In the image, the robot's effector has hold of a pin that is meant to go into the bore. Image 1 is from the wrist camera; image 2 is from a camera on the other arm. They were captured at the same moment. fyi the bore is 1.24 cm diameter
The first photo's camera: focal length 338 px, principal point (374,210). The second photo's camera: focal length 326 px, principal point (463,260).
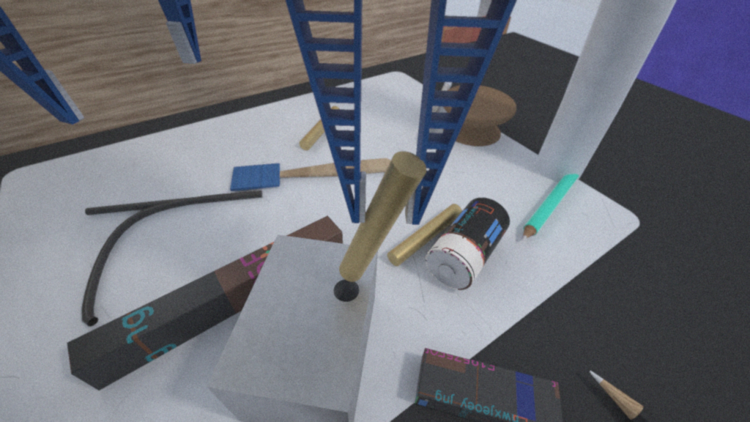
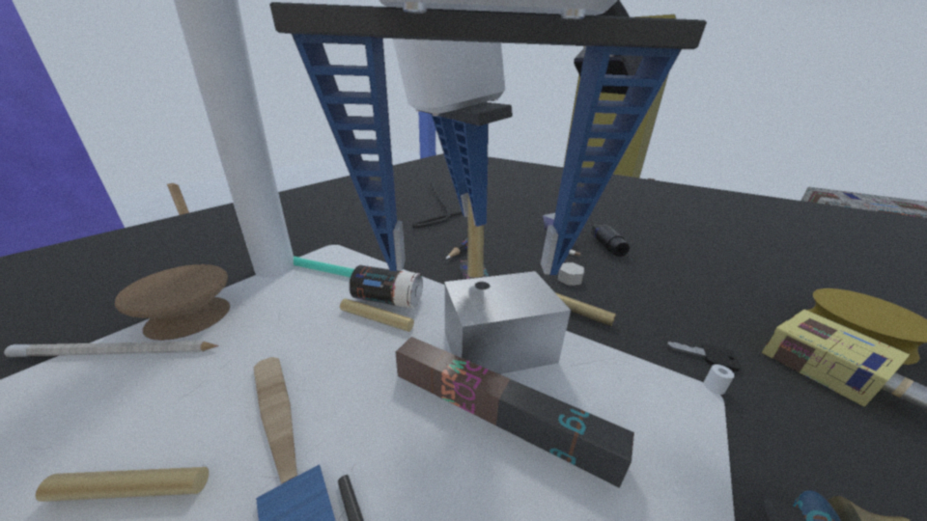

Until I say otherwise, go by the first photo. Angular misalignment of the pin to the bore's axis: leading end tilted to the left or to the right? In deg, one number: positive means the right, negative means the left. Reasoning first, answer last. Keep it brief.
Leading end at (351,270)
50 mm back along its center line: (386,205)
If it were straight, that would be at (348,191)
The difference has a component of 37.2 px to the right
At about 2.74 px/mm, that's 37.2 / 2.74 = 13.6 mm
Its rear end leans asin(13.6 / 50) = 16° that way, so its leading end points to the left
Answer: -16
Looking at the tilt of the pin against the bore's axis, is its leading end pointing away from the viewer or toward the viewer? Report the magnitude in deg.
Away, 7°
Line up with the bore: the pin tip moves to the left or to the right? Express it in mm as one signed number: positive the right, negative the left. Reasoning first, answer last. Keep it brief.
Leading end at (351,270), bore at (346,290)
Gap along the axis ≈ 9.0 mm
Pushed straight in, it lands at (351,280)
Its miss has a component of 5.4 px to the right
Scale that way ≈ 2.07 px/mm
Offset = 5.4 / 2.07 = 2.6 mm
Answer: -2.6
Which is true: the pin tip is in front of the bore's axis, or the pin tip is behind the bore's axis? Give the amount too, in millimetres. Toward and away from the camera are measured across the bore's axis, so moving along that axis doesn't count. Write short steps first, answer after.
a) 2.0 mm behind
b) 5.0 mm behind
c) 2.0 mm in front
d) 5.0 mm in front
The first photo: leading end at (351,270), bore at (346,290)
The second photo: leading end at (475,275), bore at (482,285)
Let g be the gap along the axis, d the offset away from the first photo's camera, and s the offset to the right in the first photo
s ≈ 2.6 mm
In the first photo it looks 8.9 mm out along the axis: 0.52 g + 0.85 d - 0.01 s = 8.9
In the second photo it looks 7.3 mm out along the axis: 0.85 g - 0.29 d + 0.44 s = 7.3
Solving: g = 9.0 mm, d = 5.0 mm
Answer: b
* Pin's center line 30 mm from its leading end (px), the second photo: (475,236)
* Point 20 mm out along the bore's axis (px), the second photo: (483,262)
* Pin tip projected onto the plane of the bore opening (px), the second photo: (475,285)
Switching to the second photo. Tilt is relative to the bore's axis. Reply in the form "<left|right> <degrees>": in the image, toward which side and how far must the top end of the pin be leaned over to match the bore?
right 3
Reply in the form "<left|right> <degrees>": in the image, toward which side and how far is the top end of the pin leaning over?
left 3
